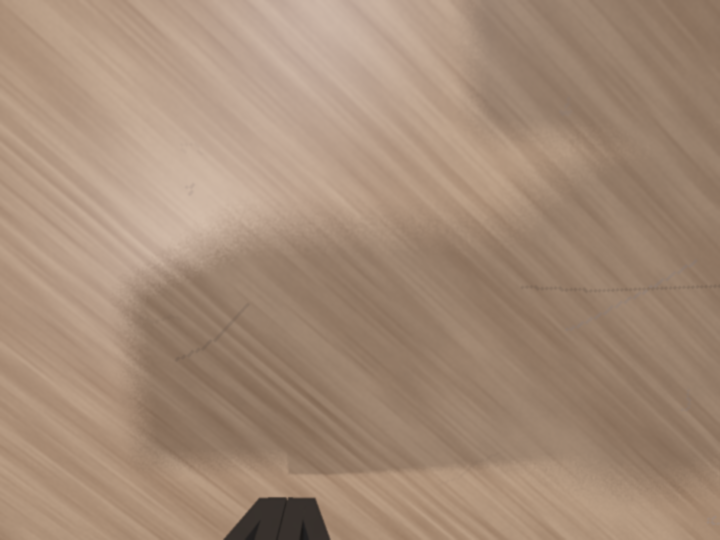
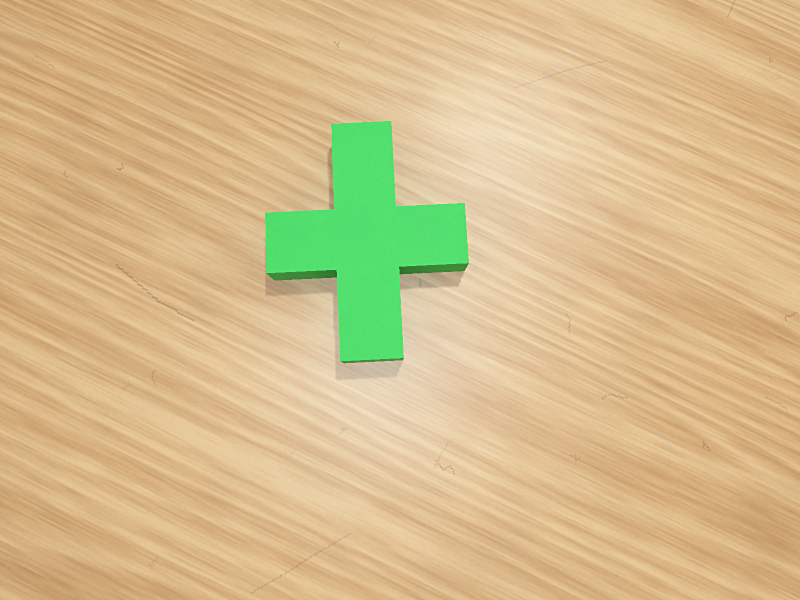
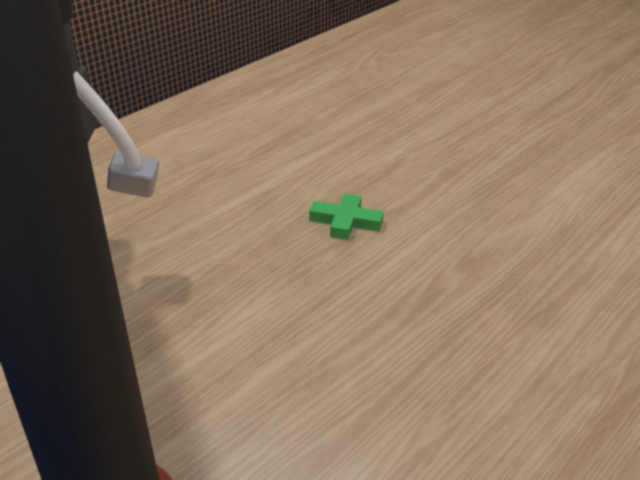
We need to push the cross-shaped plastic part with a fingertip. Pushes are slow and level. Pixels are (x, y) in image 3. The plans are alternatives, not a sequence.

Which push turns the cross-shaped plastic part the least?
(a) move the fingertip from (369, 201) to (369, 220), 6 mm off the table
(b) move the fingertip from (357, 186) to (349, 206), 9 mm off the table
(b)
